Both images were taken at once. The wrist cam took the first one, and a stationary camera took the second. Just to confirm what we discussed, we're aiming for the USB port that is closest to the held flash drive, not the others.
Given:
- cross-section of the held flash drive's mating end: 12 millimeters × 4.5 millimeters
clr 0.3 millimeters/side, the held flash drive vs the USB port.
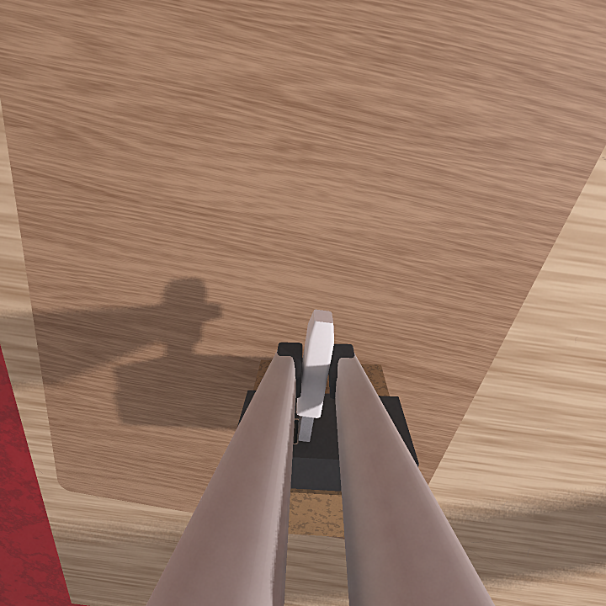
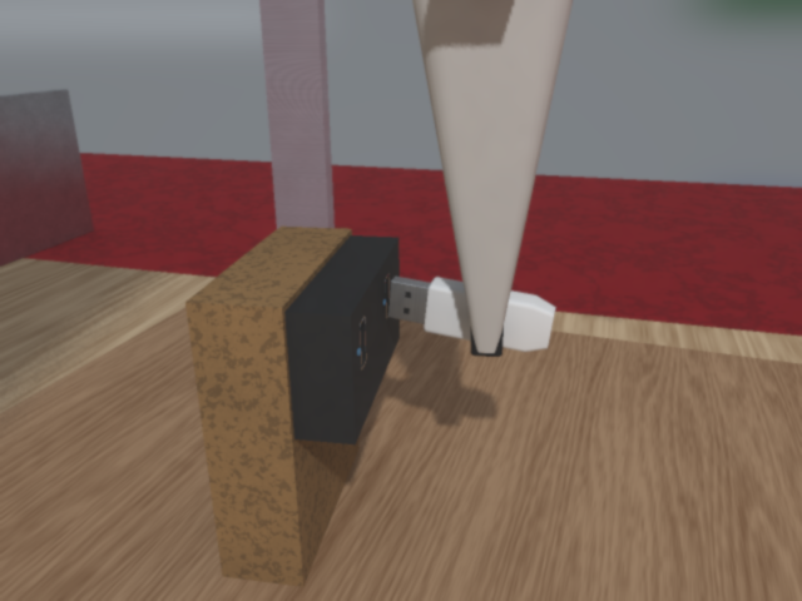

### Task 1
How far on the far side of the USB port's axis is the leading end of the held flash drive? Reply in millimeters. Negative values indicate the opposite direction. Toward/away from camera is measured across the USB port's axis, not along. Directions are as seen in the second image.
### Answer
-5

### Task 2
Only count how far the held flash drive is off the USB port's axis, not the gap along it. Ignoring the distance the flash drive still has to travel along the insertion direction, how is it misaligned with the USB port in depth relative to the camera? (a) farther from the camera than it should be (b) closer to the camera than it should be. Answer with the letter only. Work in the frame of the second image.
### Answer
b
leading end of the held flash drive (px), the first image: (303, 431)
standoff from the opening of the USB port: 2 mm
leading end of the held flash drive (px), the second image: (391, 296)
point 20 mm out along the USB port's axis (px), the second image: (451, 299)
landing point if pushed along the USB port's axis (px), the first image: (303, 435)
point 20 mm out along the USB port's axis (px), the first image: (291, 390)
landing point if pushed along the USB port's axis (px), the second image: (384, 296)
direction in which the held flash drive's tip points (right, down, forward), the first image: [-0.13, 0.93, 0.34]
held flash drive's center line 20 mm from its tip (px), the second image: (455, 309)
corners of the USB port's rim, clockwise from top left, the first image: (286, 419), (298, 419), (297, 443), (283, 442)
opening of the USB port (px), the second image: (387, 296)
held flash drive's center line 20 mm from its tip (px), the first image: (311, 386)

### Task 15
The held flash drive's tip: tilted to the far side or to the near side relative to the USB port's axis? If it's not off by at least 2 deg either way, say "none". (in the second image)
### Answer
far side

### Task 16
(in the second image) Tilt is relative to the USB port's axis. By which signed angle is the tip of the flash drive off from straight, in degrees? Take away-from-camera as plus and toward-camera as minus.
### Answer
+4°
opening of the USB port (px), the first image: (291, 430)

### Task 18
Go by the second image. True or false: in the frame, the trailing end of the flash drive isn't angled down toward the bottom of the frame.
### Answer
False
